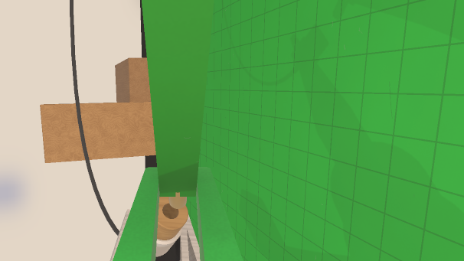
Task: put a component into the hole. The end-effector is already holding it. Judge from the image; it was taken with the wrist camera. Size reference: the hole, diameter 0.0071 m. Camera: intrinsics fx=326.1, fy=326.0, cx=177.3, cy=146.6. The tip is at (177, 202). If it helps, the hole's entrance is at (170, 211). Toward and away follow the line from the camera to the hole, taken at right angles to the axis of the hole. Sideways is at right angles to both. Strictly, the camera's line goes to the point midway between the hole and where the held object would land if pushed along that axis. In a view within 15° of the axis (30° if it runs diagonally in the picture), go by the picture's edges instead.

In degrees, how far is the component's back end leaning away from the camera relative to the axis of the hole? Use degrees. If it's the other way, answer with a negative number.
-10
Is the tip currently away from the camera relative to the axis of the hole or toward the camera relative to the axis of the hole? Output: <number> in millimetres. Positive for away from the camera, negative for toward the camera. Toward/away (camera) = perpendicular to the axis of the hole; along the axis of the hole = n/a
-2.9
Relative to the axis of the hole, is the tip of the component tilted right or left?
Right
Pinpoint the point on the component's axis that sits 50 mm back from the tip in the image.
(177, 113)
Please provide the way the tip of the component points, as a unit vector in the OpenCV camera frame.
[0.00, 0.59, 0.80]
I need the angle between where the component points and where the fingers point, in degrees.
69°
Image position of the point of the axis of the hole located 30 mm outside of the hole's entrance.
(195, 172)
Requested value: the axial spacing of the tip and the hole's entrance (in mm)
12.6 mm
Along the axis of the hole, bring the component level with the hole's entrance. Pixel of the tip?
(168, 217)
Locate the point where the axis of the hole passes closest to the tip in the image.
(180, 196)
